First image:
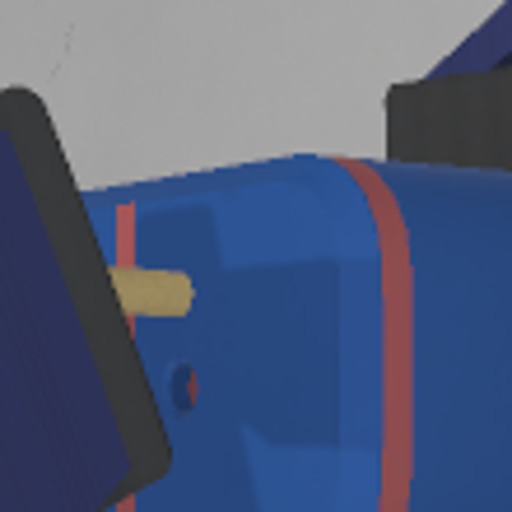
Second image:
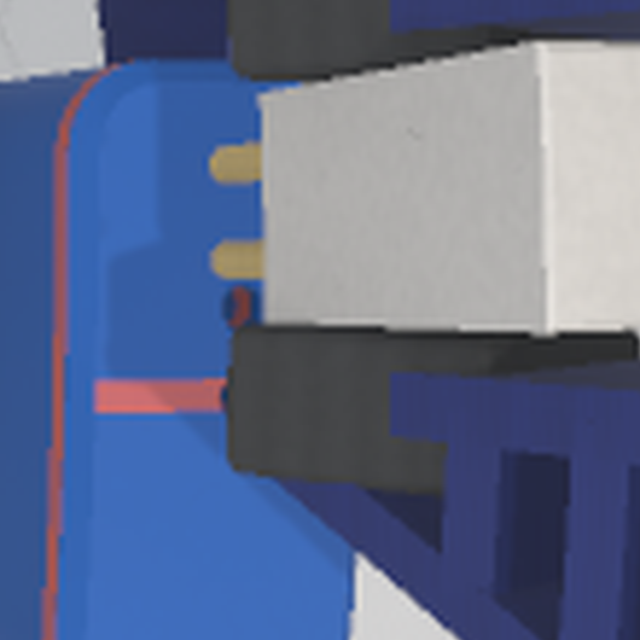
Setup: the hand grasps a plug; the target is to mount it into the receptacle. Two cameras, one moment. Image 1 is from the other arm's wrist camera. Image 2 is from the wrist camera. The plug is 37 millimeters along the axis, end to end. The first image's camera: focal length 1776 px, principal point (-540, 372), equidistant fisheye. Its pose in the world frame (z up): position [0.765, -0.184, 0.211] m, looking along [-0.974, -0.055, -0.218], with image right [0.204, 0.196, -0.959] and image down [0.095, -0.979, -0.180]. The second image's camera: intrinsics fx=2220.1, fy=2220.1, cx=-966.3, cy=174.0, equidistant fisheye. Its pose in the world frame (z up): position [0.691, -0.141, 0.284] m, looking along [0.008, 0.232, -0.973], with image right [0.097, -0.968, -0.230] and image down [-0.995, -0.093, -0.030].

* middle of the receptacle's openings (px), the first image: (151, 387)
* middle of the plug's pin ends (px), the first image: (146, 297)
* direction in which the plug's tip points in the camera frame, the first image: [0.97, 0.04, 0.24]
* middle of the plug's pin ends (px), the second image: (226, 212)
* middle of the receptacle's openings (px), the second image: (243, 352)
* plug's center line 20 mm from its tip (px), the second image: (405, 200)
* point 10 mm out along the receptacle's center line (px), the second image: (328, 363)
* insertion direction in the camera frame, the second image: [0.05, 0.01, 1.00]
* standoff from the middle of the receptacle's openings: 5.6 mm
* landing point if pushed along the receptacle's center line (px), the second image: (181, 212)
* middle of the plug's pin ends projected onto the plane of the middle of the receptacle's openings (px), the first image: (242, 299)

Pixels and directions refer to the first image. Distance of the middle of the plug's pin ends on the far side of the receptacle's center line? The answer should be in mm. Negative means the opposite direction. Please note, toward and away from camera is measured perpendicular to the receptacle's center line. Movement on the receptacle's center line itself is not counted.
-7.8

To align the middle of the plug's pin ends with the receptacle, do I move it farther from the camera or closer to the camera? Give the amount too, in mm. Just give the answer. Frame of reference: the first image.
7.8 mm farther

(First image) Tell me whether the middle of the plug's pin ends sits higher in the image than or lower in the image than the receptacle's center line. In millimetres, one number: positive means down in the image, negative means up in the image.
-4.3

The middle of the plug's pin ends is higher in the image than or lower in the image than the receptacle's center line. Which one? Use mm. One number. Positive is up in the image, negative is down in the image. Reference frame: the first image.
4.3
